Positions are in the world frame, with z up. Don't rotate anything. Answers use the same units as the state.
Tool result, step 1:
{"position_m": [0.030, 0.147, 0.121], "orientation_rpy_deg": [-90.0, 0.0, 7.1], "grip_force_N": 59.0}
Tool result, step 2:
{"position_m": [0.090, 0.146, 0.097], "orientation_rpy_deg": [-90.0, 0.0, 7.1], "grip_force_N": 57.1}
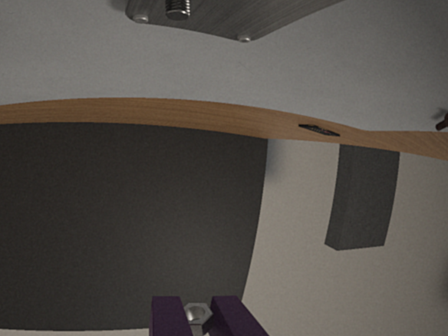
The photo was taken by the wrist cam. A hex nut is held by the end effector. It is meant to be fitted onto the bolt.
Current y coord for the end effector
0.146

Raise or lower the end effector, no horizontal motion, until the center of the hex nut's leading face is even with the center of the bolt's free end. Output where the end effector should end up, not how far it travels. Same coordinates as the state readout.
[0.090, 0.146, 0.019]
